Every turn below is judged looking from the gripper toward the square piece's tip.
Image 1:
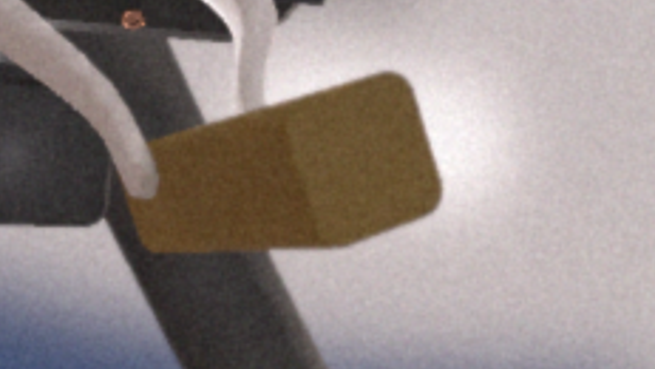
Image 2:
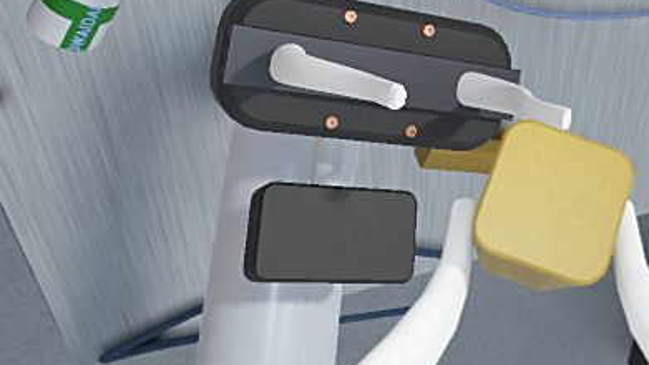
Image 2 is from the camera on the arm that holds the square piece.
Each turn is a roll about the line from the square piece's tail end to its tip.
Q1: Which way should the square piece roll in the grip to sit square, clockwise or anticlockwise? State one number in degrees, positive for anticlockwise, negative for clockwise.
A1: 18.9
